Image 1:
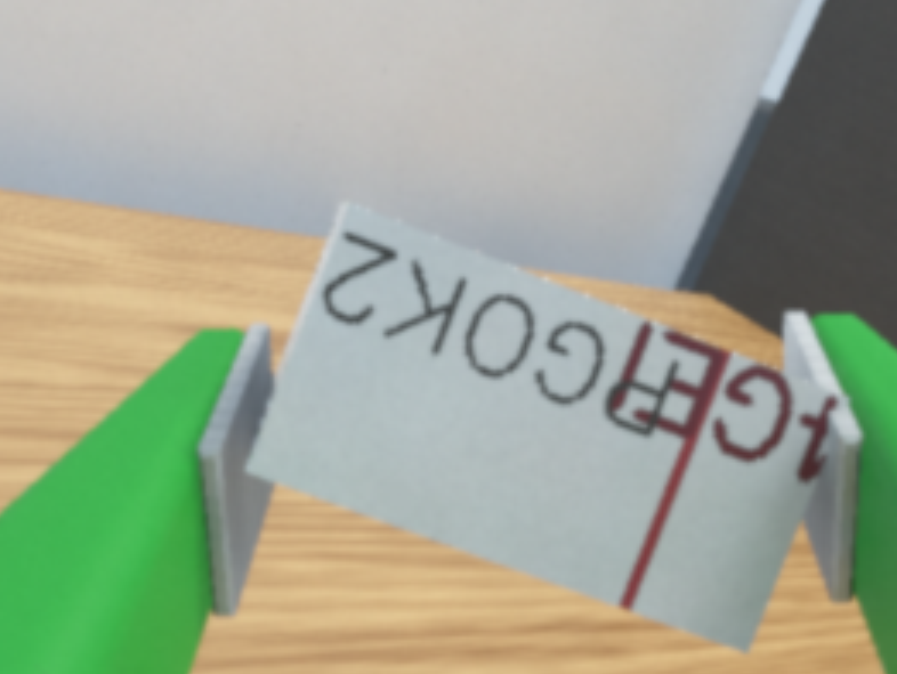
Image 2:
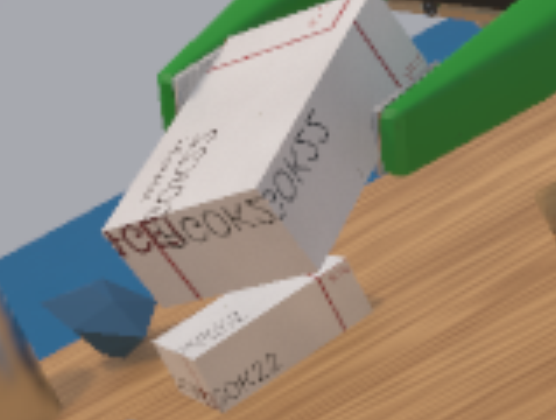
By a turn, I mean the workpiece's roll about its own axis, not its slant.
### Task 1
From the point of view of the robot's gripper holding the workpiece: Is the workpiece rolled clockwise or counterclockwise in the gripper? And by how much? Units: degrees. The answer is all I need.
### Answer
Clockwise, 23°
